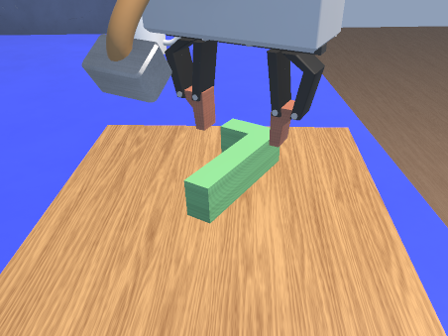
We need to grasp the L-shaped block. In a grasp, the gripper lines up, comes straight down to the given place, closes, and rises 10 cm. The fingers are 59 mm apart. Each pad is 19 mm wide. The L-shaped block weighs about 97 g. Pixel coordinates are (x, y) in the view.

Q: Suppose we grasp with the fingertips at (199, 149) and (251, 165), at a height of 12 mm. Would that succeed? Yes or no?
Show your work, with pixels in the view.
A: Way in: a finger hits the L-shaped block at (246, 149).
Answer: No
